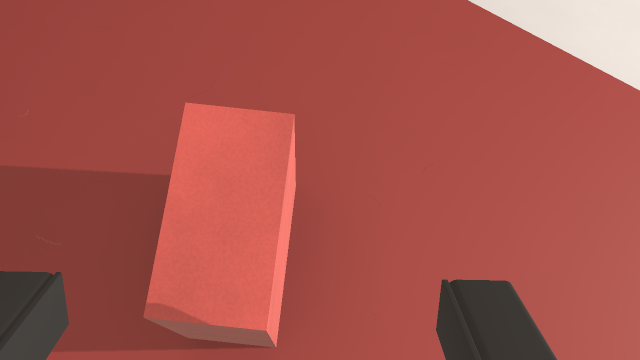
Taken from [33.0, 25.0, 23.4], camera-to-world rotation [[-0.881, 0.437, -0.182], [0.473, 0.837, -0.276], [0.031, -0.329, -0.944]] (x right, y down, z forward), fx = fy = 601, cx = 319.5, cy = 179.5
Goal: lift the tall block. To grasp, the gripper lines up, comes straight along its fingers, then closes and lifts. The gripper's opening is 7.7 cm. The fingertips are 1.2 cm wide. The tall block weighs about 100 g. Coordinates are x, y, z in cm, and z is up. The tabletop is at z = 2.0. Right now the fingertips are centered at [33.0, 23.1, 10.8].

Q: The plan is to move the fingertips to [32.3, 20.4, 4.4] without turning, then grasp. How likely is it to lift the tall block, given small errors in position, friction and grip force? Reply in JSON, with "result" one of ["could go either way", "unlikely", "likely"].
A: {"result": "likely"}
